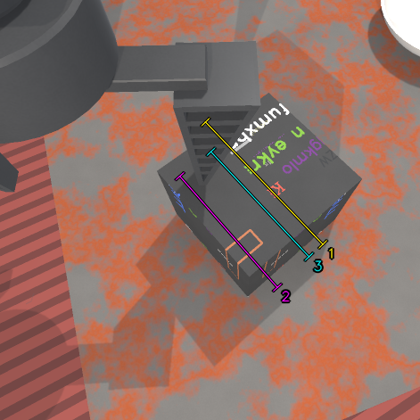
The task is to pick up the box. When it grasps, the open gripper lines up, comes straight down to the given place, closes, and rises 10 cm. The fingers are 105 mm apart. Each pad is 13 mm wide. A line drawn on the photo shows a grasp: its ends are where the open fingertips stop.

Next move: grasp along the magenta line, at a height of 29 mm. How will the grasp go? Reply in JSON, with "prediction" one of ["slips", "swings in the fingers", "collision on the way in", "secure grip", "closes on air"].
{"prediction": "secure grip"}
